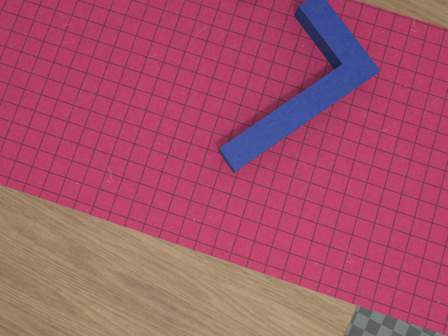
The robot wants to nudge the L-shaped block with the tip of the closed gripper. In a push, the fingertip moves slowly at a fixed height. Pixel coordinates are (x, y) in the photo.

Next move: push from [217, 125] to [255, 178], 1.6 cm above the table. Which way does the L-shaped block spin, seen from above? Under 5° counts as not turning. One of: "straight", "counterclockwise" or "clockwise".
counterclockwise
